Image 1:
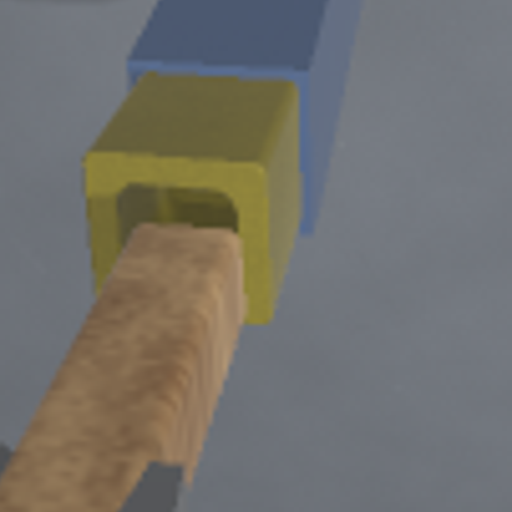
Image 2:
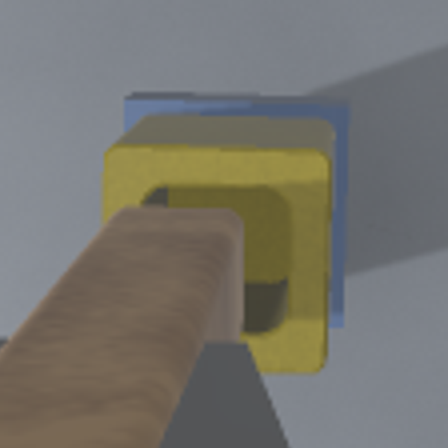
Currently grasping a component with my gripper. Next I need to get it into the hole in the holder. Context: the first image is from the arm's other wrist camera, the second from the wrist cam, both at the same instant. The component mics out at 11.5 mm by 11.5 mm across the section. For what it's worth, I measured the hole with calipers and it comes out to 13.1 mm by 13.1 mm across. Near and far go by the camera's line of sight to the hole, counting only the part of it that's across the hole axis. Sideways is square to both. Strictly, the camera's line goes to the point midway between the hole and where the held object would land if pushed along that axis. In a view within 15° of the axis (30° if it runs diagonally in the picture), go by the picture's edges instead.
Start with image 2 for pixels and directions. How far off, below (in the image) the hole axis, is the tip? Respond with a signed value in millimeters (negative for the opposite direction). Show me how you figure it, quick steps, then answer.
Tip at x=176, y=273, hole at x=215, y=260
Gap along the axis ≈ 6.2 mm
Pushed straight in, it lands at x=183, y=259
Its miss has a component of 0.9 px toward the top of the picture
Scale that way ≈ 11.17 px/mm
Offset = 0.9 / 11.17 = 0.1 mm
Final answer: -0.1
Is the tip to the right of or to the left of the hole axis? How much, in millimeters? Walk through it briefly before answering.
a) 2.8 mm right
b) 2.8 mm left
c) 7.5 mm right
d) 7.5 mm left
Tip at x=176, y=273, hole at x=215, y=260
Gap along the axis ≈ 6.2 mm
Pushed straight in, it lands at x=183, y=259
Its miss has a component of 31.7 px left
Scale that way ≈ 11.29 px/mm
Offset = 31.7 / 11.29 = 2.8 mm
Final answer: b
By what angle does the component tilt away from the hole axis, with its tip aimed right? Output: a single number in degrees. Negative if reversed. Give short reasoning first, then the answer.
Tip at x=176, y=273
30 mm back along its center line: x=132, y=359
If it were straight, that would be at x=132, y=359
The difference has a component of 0.0 px right
At about 14.7 px/mm, that's 0.0 / 14.7 = 0.0 mm
Its back end leans asin(0.0 / 30) = 0° that way
Final answer: 0
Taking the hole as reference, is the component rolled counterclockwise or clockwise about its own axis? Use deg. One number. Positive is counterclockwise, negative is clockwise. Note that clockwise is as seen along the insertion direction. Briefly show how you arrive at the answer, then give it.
Across its tip, its midline runs from x=114, y=272 to x=237, y=274
Matched to the hole, that would run from x=114, y=271 to x=237, y=274
So it's rolled about 1° counterclockwise
Final answer: 1
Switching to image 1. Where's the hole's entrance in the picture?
x=176, y=242
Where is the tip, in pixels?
x=190, y=272
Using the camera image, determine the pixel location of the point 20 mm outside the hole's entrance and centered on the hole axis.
x=131, y=338
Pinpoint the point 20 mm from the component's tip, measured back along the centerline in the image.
x=144, y=377
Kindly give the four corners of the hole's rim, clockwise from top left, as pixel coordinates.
x=114, y=184, x=233, y=193, x=238, y=298, x=123, y=288
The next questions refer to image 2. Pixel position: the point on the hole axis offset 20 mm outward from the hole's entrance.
x=195, y=309
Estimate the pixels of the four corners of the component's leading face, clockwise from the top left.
x=115, y=211, x=238, y=213, x=237, y=334, x=114, y=332
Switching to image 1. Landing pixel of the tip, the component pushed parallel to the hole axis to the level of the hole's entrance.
x=202, y=244
